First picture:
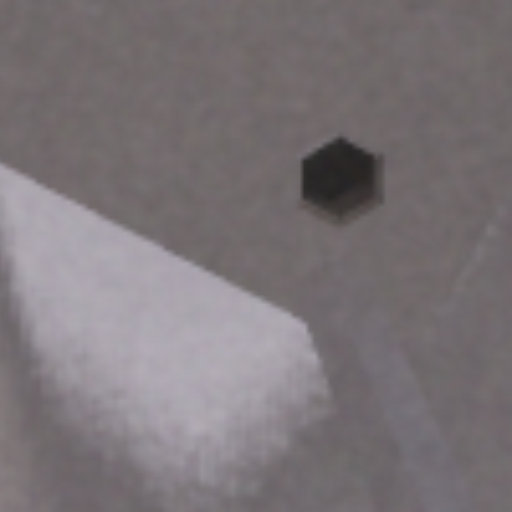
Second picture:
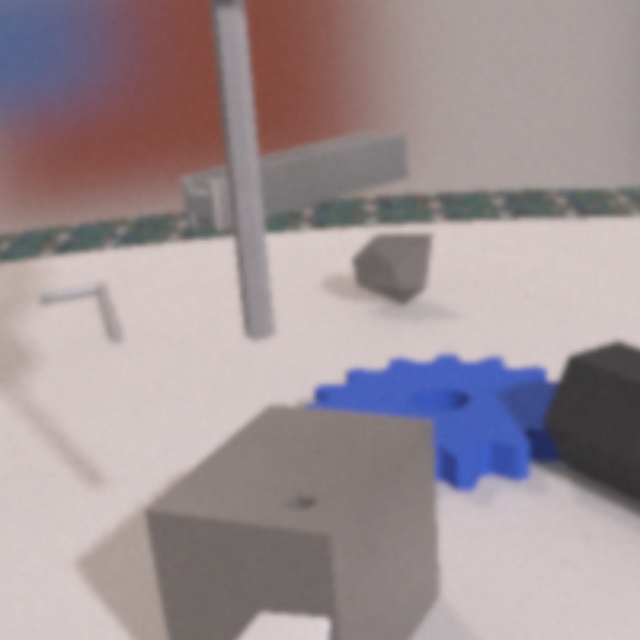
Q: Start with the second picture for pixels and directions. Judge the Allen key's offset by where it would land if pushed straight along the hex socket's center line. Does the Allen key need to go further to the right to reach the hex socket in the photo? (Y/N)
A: Y
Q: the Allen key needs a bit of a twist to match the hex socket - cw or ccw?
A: cw
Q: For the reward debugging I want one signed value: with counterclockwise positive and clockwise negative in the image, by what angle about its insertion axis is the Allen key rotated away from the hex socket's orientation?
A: 23°
